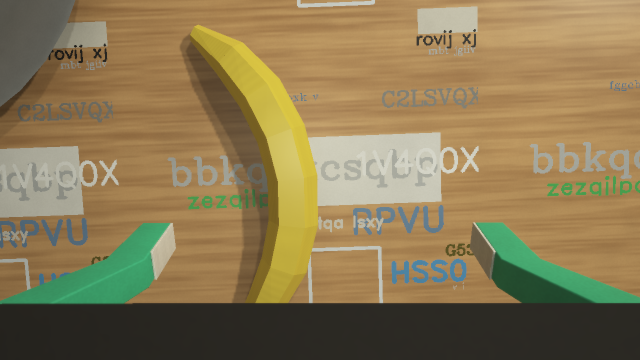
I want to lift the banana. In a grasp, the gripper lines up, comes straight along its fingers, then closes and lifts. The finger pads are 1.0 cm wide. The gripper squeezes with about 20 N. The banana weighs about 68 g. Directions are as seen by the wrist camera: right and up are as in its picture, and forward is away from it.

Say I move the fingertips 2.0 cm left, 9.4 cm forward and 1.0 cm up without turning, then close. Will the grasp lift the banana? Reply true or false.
true

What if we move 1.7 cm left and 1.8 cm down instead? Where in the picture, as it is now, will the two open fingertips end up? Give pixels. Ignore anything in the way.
[126, 287] and [423, 287]

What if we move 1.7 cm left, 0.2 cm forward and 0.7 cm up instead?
[128, 216] and [420, 215]

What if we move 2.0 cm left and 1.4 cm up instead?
[116, 196] and [413, 195]

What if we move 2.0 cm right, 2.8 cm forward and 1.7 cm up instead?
[243, 187] and [496, 186]

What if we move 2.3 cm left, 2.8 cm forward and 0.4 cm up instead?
[138, 218] and [391, 217]

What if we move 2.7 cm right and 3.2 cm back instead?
[232, 249] and [602, 248]

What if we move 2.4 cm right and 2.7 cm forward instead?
[253, 227] and [508, 227]
